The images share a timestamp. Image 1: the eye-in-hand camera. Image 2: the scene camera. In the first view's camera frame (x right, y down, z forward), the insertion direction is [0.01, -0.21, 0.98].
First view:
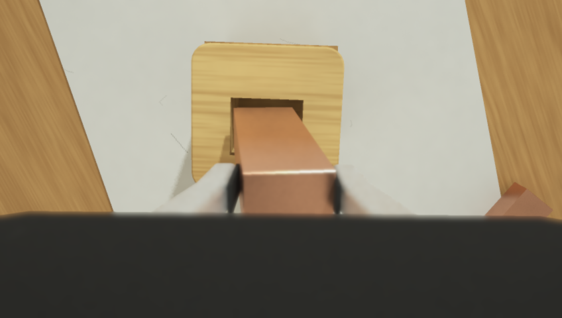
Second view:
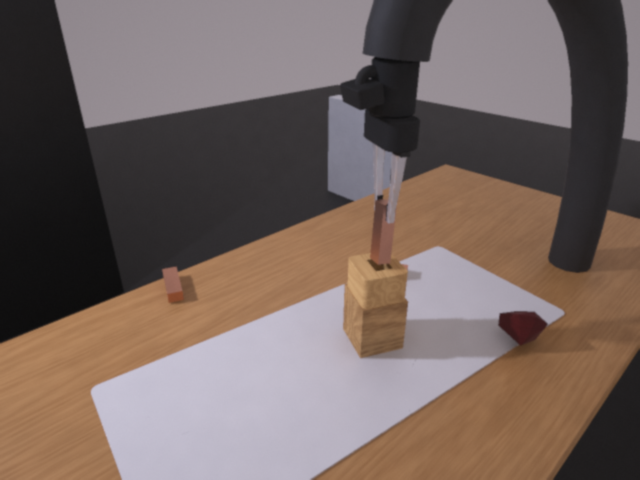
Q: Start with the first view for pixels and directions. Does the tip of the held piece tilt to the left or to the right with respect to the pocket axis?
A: Left

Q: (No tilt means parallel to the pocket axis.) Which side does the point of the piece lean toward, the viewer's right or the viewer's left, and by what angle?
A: The viewer's left, 7°

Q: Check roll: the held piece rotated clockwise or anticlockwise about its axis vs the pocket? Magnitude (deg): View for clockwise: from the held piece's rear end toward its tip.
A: 2 degrees anticlockwise

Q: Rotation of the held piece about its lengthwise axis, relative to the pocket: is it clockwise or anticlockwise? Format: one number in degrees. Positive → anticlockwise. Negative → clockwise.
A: 2

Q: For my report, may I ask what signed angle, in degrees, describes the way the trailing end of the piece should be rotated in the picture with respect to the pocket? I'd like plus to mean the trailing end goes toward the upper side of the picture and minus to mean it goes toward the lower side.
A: +6°
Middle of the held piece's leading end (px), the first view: (262,128)
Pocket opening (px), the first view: (266,127)
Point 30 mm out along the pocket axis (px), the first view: (263,138)
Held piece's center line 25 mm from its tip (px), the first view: (268,144)
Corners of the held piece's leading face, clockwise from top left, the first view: (233,107), (291,107), (291,149), (234,150)
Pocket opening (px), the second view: (379,264)
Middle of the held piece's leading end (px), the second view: (379,260)
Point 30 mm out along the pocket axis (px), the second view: (381,245)
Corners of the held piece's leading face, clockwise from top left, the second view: (369,257), (381,256), (390,263), (378,264)
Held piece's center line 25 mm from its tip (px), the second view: (381,244)
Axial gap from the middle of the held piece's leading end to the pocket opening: 6.4 mm
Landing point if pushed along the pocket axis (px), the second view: (379,264)
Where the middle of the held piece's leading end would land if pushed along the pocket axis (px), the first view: (263,126)
